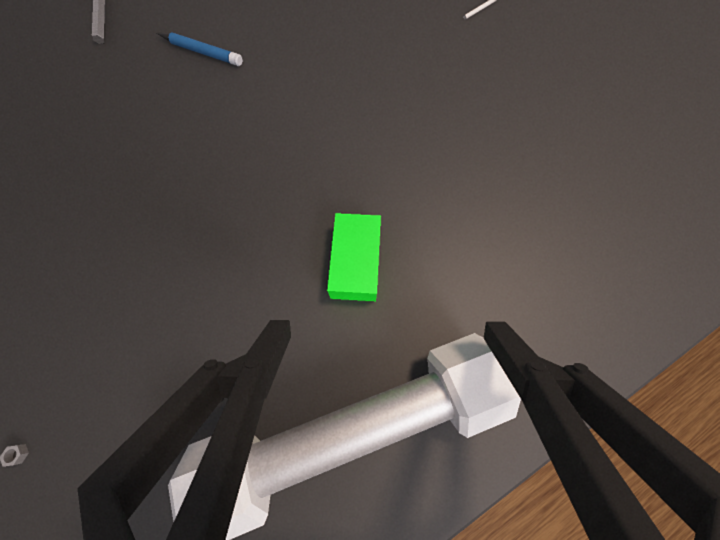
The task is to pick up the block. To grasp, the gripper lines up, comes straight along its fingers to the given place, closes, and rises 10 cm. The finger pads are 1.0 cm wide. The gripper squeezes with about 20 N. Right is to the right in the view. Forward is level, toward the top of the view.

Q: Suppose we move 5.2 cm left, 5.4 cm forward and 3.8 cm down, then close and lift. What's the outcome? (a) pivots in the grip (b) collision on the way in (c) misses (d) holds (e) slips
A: b
